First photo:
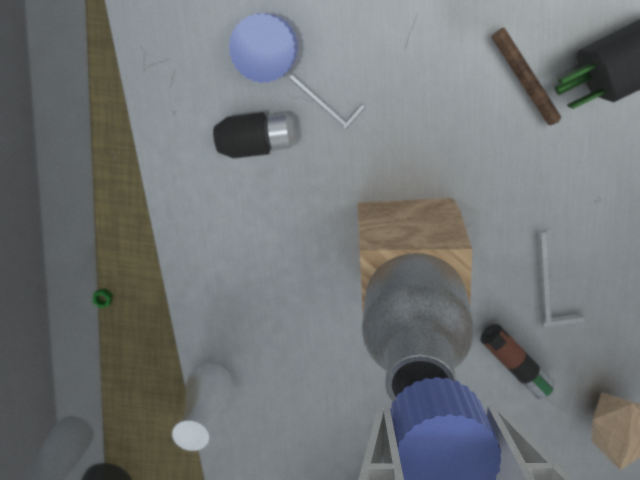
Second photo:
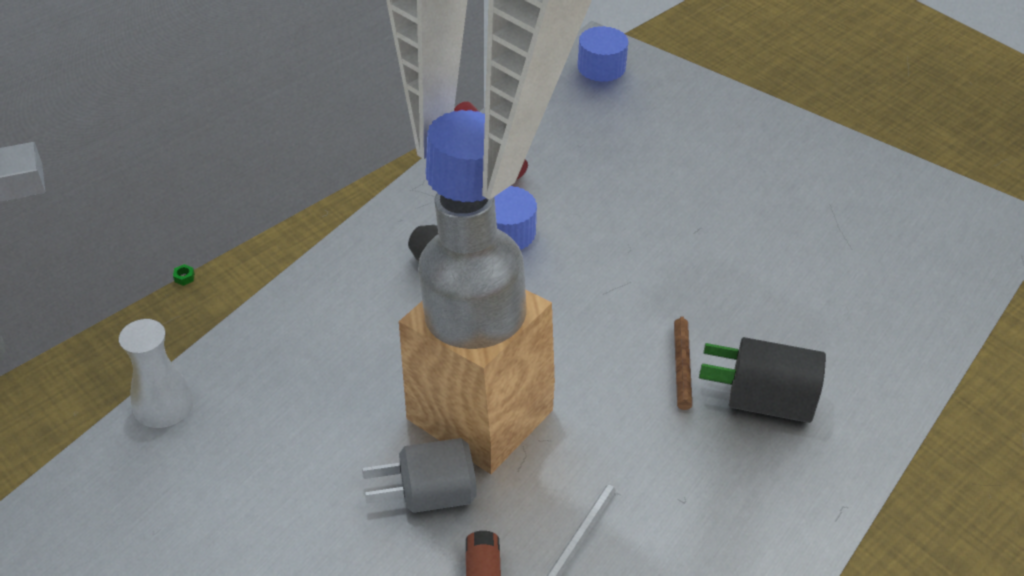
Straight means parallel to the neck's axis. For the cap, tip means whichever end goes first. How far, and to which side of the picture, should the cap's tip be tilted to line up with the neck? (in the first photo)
7° to the right
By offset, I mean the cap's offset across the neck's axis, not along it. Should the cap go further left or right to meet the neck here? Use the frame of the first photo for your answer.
left
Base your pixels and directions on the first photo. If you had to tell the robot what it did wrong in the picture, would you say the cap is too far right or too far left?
I'd say it's too far right.
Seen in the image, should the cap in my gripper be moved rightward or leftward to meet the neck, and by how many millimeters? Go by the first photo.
Leftward, 4 mm
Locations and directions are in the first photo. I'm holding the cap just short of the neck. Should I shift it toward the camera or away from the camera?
I should shift it toward the camera.
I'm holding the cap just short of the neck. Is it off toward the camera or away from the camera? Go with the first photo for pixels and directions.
It's off away from the camera.
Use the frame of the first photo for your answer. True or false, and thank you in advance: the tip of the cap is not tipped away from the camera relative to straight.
False
